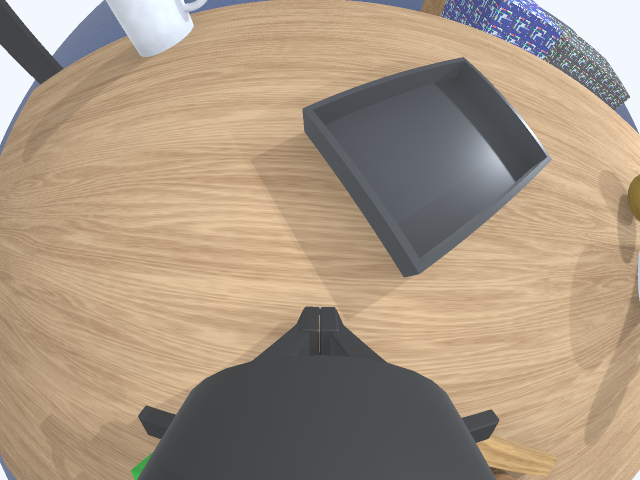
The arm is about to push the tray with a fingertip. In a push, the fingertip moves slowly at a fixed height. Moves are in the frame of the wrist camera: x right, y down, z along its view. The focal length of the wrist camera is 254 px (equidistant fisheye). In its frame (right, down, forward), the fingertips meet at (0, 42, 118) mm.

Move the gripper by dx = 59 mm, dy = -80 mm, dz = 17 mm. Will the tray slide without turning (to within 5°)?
Yes
